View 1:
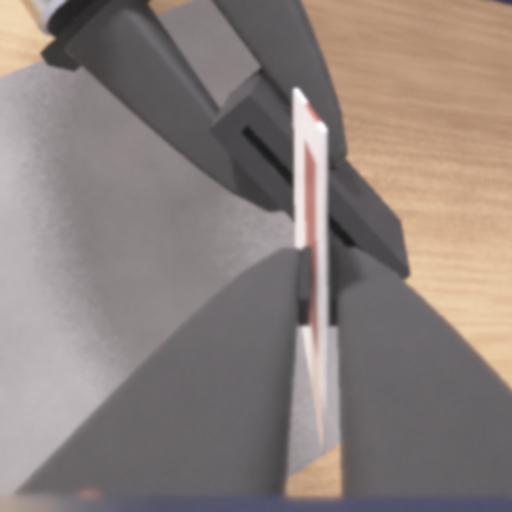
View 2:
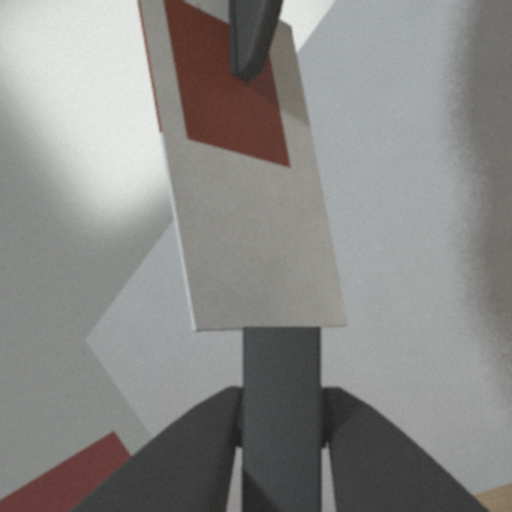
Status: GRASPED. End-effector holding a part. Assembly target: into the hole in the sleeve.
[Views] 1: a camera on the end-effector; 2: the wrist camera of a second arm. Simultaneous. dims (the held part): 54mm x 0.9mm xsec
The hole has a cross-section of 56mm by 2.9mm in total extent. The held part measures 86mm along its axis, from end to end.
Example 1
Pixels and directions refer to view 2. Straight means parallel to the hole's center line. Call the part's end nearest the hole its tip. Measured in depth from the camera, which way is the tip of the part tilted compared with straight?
Away from the camera

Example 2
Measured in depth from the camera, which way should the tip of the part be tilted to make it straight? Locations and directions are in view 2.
Toward the camera

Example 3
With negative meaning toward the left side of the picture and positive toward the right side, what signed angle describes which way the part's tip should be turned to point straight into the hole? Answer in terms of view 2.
-10°

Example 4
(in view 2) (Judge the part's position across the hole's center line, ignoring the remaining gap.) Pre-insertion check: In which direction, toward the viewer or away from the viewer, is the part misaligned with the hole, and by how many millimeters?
Toward the viewer, 7.0 mm
